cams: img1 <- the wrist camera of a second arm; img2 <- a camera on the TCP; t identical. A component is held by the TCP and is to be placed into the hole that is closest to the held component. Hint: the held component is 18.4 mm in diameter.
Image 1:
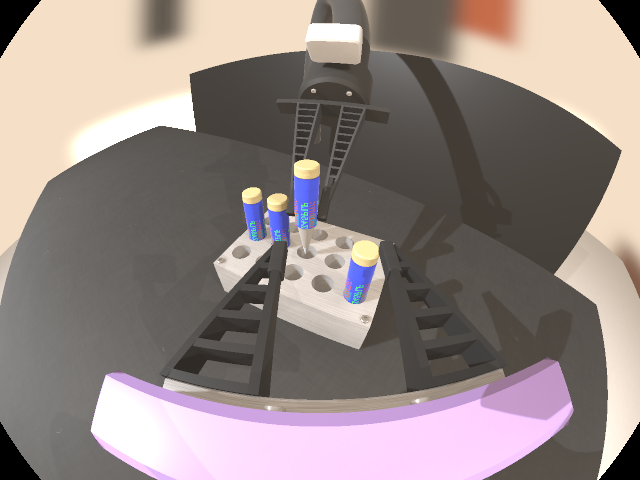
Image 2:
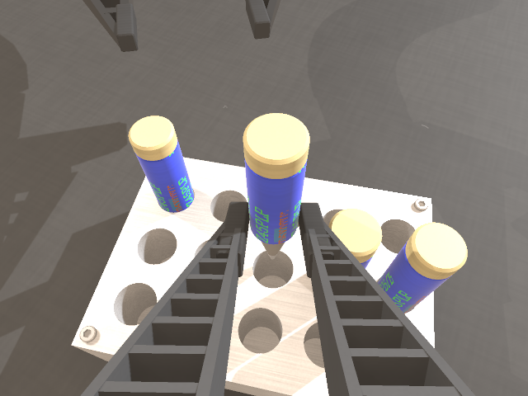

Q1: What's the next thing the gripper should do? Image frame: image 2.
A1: Shift the component 4.3 mm nearer to the camera. Then guide it straight in.
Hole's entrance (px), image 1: (306, 251)
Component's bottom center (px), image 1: (305, 253)
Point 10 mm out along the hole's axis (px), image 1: (306, 243)
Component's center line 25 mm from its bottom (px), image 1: (306, 231)
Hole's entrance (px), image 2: (273, 268)
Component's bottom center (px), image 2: (272, 257)
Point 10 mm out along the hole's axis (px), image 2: (273, 260)
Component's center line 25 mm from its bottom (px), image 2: (273, 234)
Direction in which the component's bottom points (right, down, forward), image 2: [0.01, 0.52, 0.85]
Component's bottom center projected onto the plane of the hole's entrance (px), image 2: (272, 259)
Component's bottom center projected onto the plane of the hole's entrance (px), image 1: (305, 254)
